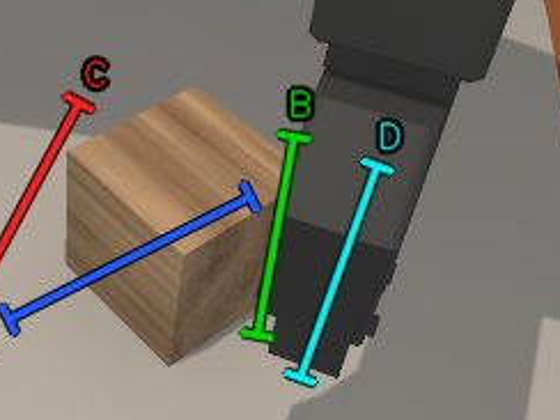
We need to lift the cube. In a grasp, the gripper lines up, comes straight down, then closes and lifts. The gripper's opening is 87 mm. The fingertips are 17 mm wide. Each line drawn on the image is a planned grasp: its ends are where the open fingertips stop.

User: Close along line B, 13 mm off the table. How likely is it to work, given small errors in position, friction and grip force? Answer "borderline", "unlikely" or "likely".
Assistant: unlikely
